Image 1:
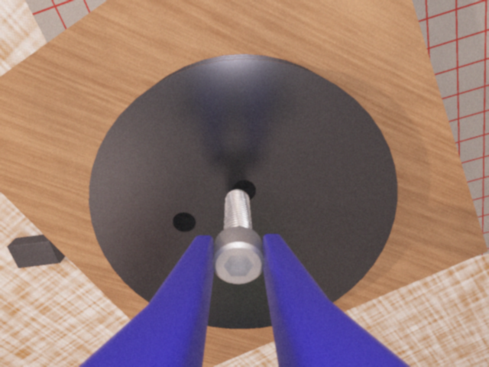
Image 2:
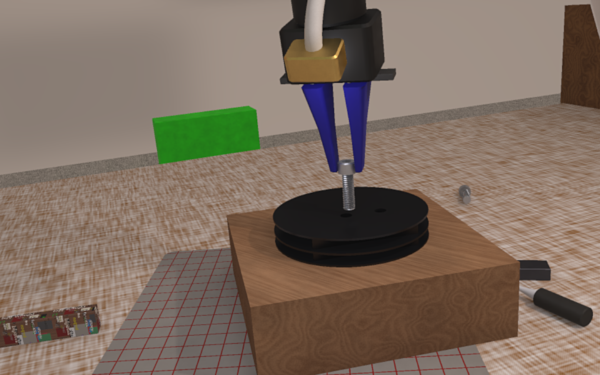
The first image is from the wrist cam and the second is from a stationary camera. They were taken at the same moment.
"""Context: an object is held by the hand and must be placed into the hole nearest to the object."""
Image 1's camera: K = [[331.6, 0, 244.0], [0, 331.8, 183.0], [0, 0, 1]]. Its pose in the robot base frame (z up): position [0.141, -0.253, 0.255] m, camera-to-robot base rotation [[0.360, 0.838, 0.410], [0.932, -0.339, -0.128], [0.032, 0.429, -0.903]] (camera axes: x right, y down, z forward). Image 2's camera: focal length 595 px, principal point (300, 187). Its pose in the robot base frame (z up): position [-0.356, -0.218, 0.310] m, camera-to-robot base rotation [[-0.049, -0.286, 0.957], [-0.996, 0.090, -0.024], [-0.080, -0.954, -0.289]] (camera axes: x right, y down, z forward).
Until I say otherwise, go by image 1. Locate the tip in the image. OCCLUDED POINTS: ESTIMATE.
(237, 199)

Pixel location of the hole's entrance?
(244, 190)

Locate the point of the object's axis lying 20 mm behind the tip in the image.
(237, 221)

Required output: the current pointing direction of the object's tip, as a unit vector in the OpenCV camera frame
[-0.03, -0.43, 0.90]

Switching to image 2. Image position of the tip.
(349, 208)

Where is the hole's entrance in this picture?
(346, 215)

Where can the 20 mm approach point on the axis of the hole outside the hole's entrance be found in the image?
(344, 196)

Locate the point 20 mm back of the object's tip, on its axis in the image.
(348, 189)

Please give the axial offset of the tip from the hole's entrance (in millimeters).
7.1

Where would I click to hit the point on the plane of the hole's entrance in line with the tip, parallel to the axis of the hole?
(349, 215)

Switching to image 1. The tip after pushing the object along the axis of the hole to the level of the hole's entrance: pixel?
(237, 193)
